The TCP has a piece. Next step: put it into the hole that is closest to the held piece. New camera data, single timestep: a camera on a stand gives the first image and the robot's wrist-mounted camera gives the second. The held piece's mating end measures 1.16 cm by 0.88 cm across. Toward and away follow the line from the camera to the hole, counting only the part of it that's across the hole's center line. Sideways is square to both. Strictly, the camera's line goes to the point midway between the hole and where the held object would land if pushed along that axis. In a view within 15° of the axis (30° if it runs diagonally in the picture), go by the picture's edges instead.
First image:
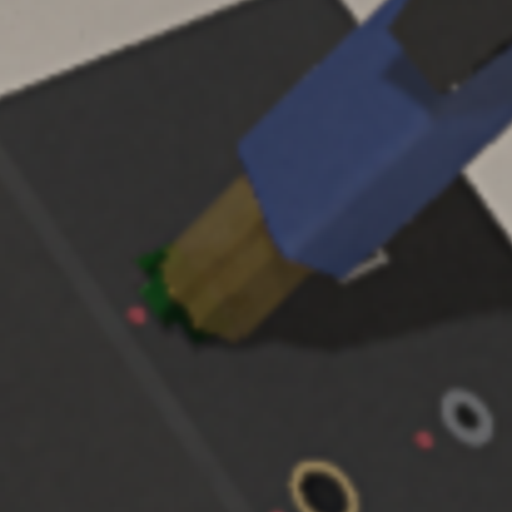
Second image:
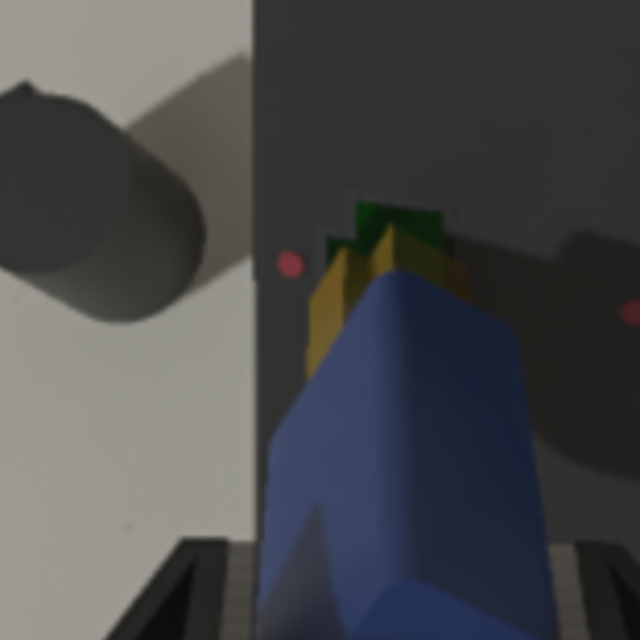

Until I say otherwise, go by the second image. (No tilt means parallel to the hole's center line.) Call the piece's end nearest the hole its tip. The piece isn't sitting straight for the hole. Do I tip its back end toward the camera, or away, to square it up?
Away
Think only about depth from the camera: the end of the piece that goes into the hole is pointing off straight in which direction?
Away from the camera
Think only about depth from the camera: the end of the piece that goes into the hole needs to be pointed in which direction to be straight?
Toward the camera
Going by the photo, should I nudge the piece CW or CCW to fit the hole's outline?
Nudge it 29° CCW.
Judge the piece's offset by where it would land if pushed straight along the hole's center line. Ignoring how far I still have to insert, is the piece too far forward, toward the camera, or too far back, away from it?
It's too far back.
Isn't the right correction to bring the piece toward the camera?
Yes
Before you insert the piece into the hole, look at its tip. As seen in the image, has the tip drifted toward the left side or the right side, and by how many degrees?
The left side, 13 degrees
